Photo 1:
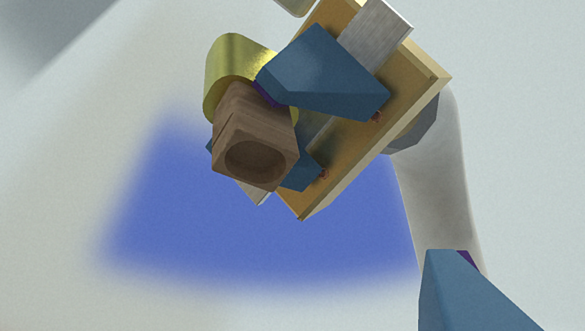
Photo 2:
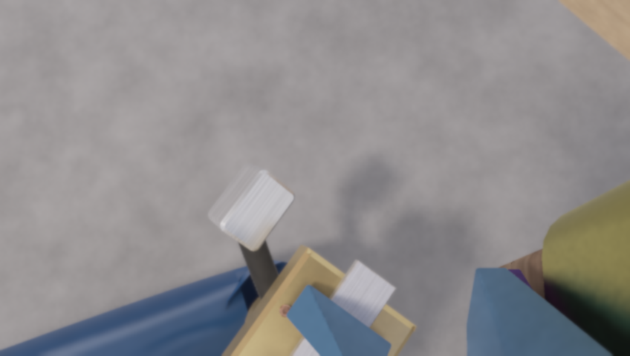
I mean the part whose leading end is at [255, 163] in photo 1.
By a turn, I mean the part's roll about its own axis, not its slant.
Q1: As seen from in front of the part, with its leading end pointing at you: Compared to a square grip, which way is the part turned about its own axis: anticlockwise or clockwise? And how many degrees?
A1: Anticlockwise, 4 deg

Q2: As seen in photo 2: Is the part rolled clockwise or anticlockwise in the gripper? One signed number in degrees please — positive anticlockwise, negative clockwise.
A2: -4

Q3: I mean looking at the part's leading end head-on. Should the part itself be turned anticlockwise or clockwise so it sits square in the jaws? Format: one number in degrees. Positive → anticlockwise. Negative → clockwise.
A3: -4

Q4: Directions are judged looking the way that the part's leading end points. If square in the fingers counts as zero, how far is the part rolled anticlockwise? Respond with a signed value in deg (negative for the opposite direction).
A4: -4
